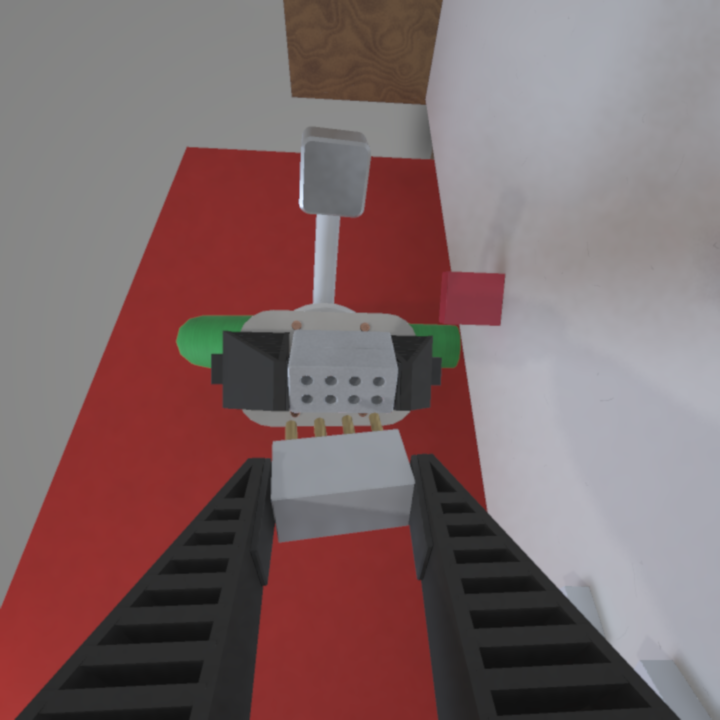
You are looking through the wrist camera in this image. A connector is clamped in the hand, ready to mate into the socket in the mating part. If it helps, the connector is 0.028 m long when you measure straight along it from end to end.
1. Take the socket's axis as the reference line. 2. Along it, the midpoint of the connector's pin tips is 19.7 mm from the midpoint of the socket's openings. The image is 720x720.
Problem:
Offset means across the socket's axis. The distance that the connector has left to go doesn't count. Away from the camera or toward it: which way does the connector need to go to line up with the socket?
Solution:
away
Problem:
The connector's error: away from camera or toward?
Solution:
Toward the camera.
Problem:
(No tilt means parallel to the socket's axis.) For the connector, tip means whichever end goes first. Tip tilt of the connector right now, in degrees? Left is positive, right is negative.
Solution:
+6°
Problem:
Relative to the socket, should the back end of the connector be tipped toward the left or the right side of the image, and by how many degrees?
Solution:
Toward the left side, 6 degrees
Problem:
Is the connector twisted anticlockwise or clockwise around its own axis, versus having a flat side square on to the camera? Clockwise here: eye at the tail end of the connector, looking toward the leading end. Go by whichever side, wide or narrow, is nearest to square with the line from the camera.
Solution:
Clockwise
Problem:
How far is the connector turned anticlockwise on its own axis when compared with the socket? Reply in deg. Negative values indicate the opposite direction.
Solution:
2
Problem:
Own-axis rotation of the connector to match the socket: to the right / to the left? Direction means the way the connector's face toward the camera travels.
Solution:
Right
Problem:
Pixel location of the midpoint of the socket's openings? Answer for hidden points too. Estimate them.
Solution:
[342, 391]
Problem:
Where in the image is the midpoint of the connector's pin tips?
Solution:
[333, 430]
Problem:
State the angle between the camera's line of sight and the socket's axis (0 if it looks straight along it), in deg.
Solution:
39
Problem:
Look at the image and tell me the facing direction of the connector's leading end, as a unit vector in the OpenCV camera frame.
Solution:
[-0.15, -0.56, 0.81]
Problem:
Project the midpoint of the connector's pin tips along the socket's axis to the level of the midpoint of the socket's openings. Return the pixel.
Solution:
[333, 388]
